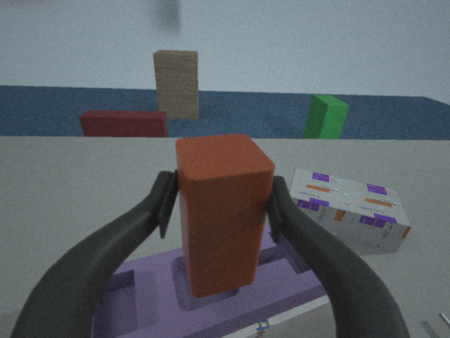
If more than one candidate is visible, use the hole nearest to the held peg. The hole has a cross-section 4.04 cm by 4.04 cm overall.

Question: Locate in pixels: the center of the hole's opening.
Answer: x=203, y=275
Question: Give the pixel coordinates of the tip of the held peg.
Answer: x=216, y=262
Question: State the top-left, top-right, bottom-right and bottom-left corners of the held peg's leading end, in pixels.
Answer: x=181, y=245, x=235, y=234, x=257, y=282, x=192, y=300
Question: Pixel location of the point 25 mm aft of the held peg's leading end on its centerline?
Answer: x=218, y=232
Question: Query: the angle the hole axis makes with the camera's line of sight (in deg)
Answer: 35
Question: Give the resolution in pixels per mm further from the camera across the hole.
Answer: 1.3
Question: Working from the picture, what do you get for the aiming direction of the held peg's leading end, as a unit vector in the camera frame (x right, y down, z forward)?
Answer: [-0.05, 0.85, 0.52]
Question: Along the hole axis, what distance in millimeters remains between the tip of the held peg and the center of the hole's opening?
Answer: 27.2 mm
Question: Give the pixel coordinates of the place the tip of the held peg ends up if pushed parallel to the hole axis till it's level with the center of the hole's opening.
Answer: x=215, y=290
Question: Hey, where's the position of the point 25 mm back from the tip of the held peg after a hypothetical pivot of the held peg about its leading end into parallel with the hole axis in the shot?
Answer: x=218, y=232
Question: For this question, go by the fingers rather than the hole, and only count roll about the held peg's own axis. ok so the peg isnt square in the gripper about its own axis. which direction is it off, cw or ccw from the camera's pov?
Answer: ccw
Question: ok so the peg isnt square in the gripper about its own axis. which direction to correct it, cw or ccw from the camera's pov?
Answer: cw
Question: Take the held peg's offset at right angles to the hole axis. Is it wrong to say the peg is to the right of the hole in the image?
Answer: No
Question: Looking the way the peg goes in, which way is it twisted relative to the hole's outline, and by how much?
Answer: Clockwise, 4°
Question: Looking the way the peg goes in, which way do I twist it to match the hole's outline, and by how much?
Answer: Counterclockwise, 4°
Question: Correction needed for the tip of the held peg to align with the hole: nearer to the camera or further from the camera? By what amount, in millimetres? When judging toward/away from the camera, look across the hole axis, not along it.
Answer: 11.0 mm further
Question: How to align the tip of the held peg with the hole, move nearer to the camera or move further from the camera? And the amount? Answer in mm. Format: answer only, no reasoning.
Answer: 11.0 mm further
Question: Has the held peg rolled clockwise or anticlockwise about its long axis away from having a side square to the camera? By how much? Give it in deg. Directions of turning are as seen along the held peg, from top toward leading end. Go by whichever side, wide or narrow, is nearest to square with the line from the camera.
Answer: 18° anticlockwise
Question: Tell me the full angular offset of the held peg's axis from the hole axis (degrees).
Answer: 0
